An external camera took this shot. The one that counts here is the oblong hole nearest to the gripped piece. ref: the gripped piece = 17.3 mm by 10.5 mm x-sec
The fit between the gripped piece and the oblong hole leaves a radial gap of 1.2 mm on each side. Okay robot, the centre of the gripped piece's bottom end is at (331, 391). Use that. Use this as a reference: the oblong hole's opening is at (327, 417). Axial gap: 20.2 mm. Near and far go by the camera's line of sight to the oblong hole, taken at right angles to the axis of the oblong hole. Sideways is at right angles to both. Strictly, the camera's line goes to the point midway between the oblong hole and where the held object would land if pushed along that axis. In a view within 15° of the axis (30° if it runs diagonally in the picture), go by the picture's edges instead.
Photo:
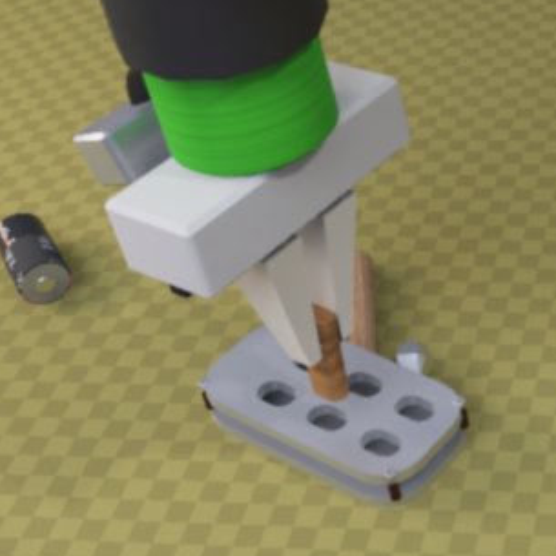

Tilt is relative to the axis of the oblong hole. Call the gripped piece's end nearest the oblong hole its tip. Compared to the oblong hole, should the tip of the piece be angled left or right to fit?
Right.

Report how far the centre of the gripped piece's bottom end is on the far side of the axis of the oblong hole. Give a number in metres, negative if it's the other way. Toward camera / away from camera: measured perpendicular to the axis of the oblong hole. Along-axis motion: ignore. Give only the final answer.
-0.0055

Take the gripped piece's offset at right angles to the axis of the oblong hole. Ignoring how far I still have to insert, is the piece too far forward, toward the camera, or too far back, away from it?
It's too far forward.

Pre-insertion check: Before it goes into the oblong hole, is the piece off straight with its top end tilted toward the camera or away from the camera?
Its top end is tilted 3° away from the camera.

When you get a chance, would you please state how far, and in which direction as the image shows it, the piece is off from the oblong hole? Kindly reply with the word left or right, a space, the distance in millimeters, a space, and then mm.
right 4.1 mm
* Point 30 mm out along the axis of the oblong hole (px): (315, 369)
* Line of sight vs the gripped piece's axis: 49°
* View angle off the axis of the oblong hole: 45°
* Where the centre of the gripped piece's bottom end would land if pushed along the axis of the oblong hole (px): (339, 423)
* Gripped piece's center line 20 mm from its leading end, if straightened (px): (322, 358)
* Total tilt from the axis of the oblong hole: 3°
